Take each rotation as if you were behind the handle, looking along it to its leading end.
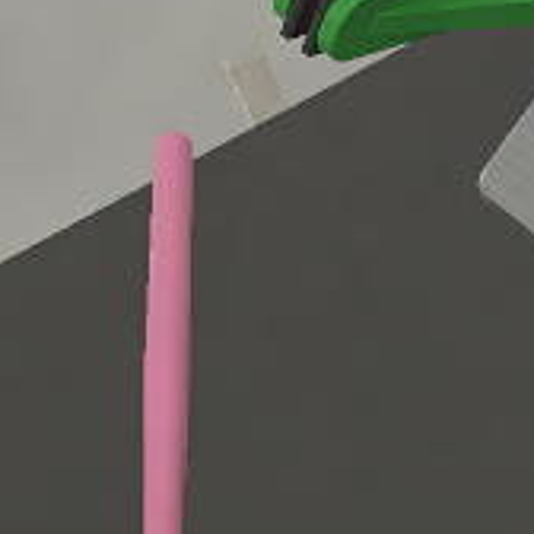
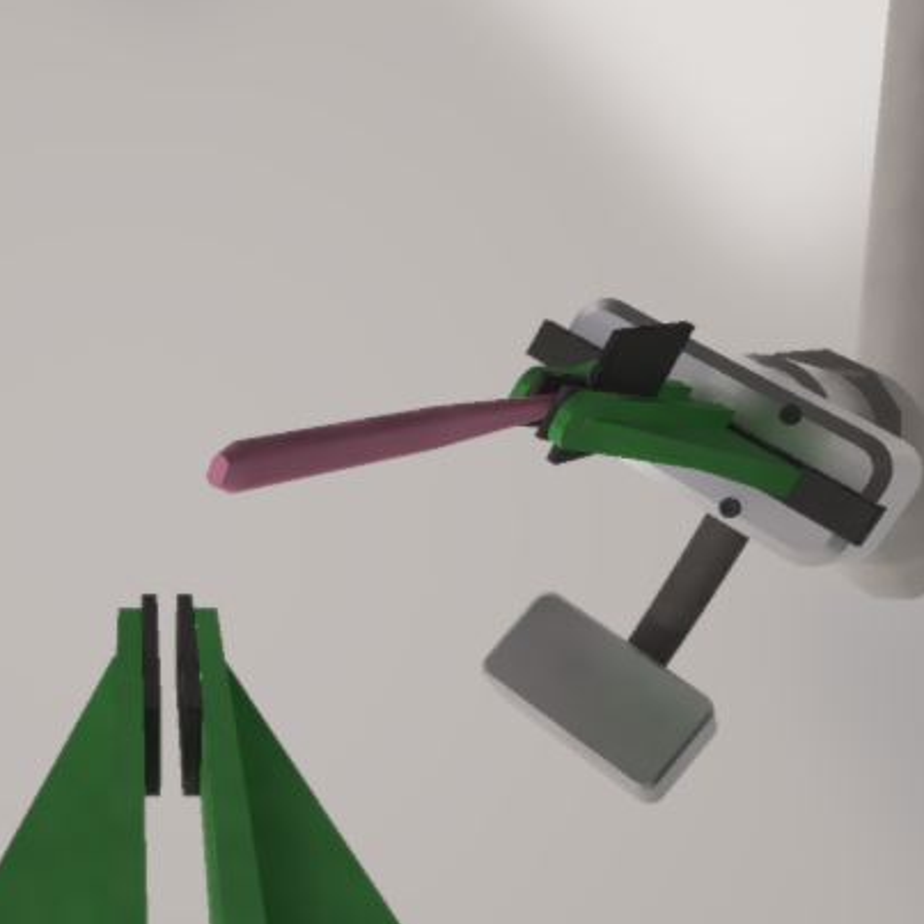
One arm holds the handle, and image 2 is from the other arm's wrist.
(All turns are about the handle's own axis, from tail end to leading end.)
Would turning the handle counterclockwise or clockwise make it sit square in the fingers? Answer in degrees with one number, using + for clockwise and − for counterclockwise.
0
